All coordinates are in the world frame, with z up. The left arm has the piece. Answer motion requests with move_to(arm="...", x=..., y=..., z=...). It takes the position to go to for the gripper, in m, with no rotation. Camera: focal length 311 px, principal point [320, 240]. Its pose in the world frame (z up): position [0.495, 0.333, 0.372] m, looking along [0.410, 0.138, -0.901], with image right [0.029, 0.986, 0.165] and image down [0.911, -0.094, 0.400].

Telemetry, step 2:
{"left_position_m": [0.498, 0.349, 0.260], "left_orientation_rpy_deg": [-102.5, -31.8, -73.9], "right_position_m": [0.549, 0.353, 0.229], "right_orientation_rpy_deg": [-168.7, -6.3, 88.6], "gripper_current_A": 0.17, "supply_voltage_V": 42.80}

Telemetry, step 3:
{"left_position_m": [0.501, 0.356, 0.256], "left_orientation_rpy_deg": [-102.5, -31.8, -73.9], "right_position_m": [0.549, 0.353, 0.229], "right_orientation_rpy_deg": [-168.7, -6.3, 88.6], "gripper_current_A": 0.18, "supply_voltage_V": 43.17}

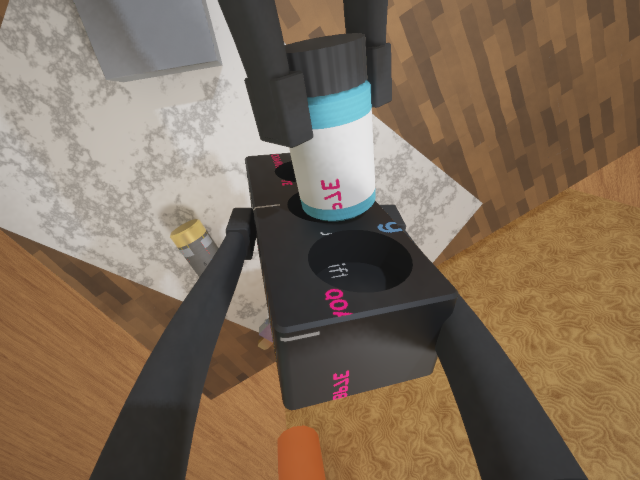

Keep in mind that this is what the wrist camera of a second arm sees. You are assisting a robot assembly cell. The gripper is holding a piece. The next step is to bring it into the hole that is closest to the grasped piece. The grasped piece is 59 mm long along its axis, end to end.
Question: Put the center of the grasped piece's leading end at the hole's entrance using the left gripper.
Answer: move_to(arm="left", x=0.503, y=0.352, z=0.250)

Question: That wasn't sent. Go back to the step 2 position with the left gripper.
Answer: move_to(arm="left", x=0.498, y=0.349, z=0.260)
